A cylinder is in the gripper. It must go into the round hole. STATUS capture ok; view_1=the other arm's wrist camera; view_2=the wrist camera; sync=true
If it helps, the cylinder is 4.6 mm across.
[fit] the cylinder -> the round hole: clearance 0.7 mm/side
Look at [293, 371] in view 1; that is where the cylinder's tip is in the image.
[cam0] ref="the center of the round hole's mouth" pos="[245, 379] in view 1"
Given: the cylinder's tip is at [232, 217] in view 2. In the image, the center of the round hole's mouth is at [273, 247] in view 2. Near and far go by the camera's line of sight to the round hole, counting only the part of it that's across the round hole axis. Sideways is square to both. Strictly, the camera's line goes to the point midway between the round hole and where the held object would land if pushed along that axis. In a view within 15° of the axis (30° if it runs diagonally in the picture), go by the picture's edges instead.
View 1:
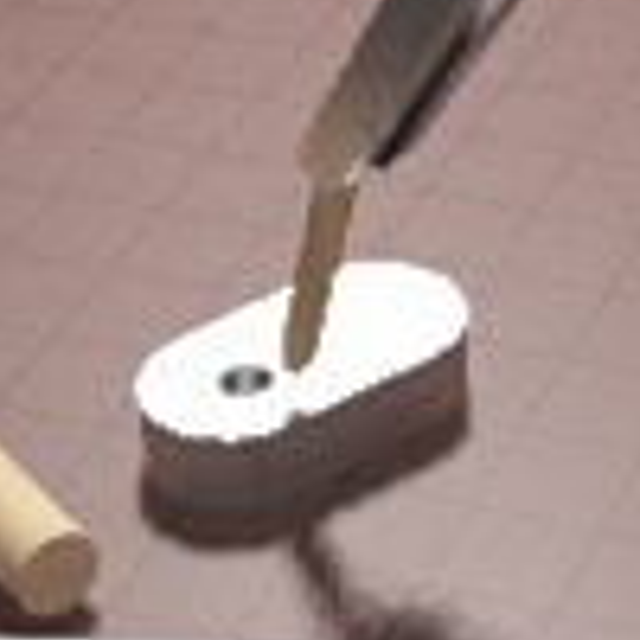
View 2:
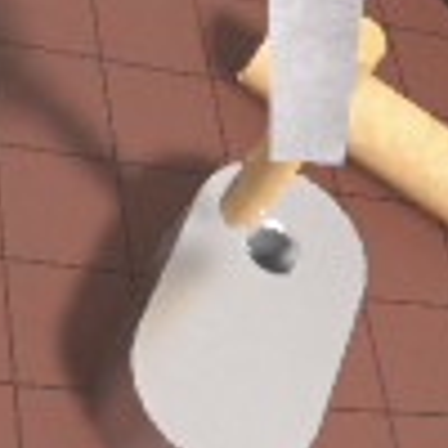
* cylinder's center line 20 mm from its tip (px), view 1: [330, 211]
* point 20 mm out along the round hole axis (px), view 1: [234, 226]
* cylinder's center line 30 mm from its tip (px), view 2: [331, 79]
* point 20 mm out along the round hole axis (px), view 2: [368, 141]
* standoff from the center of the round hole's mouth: 3 mm
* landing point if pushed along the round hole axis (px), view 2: [219, 233]
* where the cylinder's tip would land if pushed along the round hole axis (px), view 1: [295, 395]
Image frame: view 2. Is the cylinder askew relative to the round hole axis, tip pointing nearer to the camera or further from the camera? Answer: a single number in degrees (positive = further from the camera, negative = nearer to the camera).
14
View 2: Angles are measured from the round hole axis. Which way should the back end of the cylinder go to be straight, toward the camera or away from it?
Away from the camera, by 14°.
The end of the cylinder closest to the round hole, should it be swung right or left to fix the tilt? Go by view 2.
It should be swung left.
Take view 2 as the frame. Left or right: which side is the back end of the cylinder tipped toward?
Left
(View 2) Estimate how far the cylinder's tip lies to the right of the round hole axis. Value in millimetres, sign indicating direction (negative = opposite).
-5
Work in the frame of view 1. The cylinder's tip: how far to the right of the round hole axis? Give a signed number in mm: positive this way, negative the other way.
5
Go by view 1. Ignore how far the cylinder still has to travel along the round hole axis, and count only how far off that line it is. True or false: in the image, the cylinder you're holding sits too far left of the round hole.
False
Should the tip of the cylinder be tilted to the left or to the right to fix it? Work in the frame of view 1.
The tip should be tilted to the right.
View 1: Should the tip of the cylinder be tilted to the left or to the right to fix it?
The tip should be tilted to the right.
